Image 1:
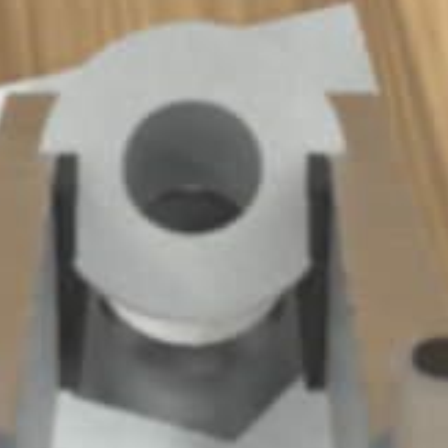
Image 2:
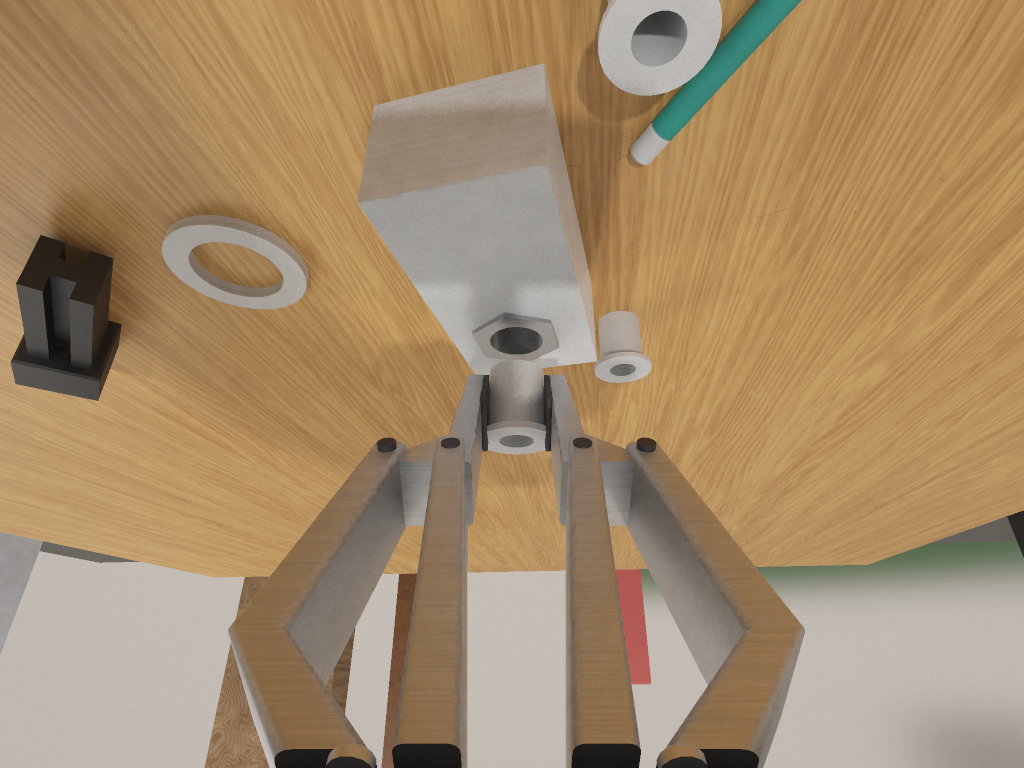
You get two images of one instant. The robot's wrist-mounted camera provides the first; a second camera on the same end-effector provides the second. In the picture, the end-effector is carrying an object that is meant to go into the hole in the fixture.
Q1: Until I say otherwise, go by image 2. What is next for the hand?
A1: It's lined up and straight, so push it straight in.
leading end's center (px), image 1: x=192, y=246
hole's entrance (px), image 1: x=192, y=279
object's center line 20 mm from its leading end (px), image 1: x=192, y=182
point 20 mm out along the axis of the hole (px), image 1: x=192, y=224
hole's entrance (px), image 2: x=516, y=341
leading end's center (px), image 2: x=516, y=372
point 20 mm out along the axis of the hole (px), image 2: x=516, y=393
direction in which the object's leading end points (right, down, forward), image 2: [0.00, -0.90, 0.44]
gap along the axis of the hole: 12 mm
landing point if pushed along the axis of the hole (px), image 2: x=516, y=341
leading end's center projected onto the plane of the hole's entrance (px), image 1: x=192, y=278
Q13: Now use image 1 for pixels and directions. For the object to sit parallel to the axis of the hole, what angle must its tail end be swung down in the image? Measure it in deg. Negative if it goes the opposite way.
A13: 0
